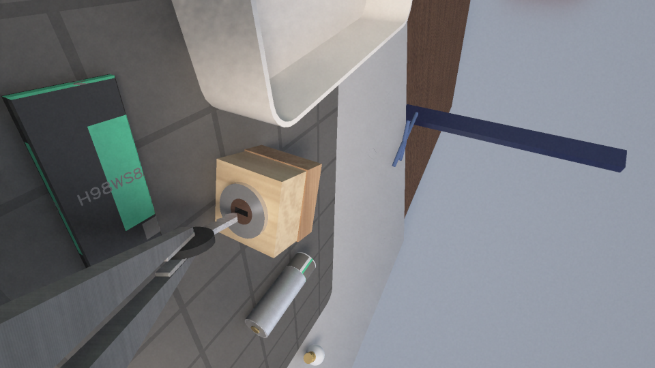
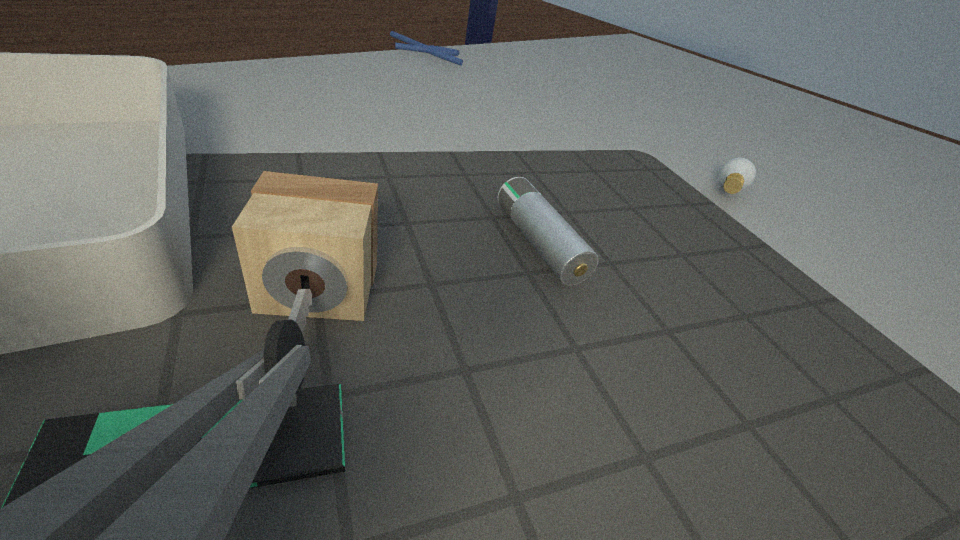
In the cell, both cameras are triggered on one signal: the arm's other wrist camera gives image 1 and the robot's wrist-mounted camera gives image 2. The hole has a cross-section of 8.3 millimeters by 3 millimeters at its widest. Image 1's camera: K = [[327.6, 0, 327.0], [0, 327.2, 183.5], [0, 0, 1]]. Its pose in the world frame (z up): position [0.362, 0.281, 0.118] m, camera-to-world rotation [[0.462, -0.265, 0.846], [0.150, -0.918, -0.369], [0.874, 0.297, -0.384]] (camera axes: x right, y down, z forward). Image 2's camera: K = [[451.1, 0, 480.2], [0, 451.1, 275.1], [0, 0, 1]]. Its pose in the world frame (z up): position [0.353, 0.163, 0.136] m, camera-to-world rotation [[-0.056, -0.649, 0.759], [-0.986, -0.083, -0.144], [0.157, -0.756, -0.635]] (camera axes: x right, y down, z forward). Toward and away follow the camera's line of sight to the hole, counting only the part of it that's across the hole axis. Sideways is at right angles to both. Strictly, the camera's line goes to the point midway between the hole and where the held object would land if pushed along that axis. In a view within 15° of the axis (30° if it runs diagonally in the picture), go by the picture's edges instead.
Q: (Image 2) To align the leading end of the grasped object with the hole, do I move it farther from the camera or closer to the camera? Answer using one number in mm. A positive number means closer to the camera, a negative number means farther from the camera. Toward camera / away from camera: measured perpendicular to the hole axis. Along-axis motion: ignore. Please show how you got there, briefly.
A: Image 2: leading end at [307, 291], hole at [305, 283]
Image 1: leading end at [235, 215], hole at [241, 211]
Let g be the gap along the axis, d the offset away from image 2's camera, and s the offset to the right in image 2
s ≈ 1.5 mm
In image 2 it looks 2.5 mm out along the axis: 0.7 g + 0.72 d = 2.5
In image 1 it looks 0.5 mm across the axis (down is positive): -0.84 d + 0.54 s = 0.5
Solving: g = 3.2 mm, d = 0.4 mm
So: 0.4
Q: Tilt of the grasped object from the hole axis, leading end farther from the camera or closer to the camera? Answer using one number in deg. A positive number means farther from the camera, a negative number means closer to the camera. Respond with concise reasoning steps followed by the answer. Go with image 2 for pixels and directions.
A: Leading end at [307, 291]
20 mm back along its center line: [294, 333]
If it were straight, that would be at [292, 333]
The difference has a component of 0.8 px closer to the camera
At about 2.04 px/mm, that's 0.8 / 2.04 = 0.4 mm
Its back end leans asin(0.4 / 20) = 1° that way, so its leading end points farther from the camera
So: 1
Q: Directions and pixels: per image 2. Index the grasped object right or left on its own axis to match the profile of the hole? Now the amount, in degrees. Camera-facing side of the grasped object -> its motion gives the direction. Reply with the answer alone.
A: right, 12 deg
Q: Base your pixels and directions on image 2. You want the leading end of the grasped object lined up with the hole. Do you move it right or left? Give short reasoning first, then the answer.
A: Leading end at [307, 291], hole at [305, 283]
Gap along the axis ≈ 3.1 mm
Pushed straight in, it lands at [309, 286]
Its miss has a component of 4.5 px right
Scale that way ≈ 2.94 px/mm
Offset = 4.5 / 2.94 = 1.5 mm
So: left
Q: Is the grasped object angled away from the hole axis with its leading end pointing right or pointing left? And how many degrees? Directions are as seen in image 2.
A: left, 1 deg
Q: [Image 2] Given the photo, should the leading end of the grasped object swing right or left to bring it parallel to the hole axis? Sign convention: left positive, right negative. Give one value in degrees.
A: -1
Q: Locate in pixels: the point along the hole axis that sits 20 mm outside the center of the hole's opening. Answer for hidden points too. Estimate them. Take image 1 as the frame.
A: [210, 226]
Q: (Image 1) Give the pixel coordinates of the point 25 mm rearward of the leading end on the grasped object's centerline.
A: [195, 237]
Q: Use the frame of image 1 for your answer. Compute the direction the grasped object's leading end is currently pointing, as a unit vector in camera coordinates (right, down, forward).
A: [0.45, -0.29, 0.84]
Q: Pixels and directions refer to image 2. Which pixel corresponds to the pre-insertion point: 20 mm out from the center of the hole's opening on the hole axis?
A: [290, 324]
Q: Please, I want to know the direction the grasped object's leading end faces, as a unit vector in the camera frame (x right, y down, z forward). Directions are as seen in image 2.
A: [-0.08, -0.64, 0.76]
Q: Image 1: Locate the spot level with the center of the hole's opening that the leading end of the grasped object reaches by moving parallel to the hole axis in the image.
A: [239, 213]
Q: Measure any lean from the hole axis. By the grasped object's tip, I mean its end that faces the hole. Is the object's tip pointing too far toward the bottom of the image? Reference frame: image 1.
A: No
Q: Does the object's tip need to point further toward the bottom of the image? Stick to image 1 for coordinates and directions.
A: Yes
